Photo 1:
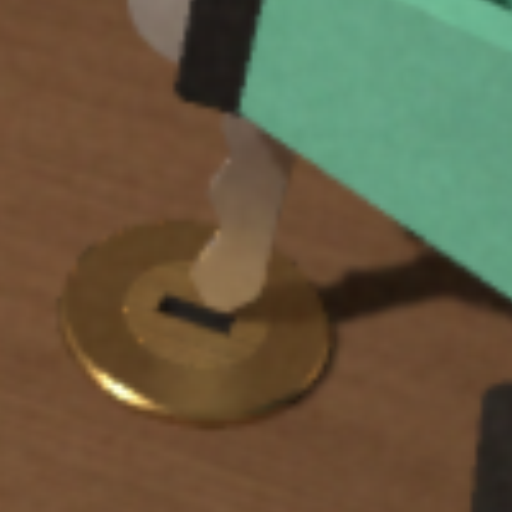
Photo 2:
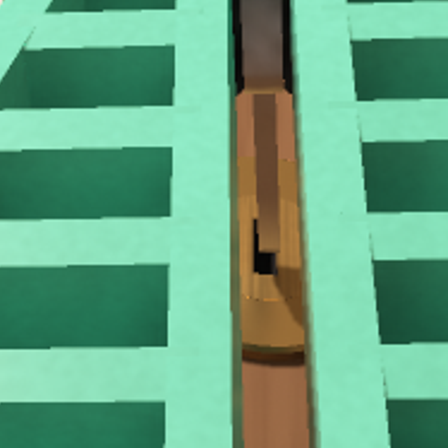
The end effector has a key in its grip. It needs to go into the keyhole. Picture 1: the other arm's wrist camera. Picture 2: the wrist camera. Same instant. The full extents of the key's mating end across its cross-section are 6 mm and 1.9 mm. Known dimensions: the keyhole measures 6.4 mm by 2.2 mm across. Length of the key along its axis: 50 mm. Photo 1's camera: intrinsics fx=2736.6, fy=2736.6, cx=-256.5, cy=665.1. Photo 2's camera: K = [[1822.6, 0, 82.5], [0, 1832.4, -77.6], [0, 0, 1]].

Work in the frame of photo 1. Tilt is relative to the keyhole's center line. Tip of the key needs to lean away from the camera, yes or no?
No
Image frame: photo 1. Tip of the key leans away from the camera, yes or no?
Yes
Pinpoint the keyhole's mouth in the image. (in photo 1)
(196, 314)
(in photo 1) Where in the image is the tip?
(220, 300)
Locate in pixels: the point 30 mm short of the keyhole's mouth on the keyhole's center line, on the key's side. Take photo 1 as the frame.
(268, 35)
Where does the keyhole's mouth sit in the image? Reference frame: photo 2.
(265, 246)
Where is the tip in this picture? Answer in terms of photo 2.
(269, 245)
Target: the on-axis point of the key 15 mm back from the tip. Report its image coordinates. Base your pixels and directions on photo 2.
(265, 128)
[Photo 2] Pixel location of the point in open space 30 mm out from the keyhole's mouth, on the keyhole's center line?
(303, 6)
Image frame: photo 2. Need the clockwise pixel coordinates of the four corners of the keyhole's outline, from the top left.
(253, 218), (276, 220), (277, 275), (252, 273)
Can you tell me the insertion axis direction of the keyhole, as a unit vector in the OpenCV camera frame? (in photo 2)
[-0.04, 0.75, 0.66]
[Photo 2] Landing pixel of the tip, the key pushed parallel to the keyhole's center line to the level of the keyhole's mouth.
(266, 261)
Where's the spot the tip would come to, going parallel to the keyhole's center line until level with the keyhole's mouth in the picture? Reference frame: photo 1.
(215, 319)
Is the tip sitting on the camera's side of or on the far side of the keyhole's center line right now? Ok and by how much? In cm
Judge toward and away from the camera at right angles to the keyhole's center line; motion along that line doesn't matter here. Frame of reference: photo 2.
0.16 cm to the camera's side
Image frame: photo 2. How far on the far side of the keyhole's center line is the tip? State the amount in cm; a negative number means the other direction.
-0.16
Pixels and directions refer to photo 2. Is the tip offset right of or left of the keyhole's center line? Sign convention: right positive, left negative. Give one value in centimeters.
0.04
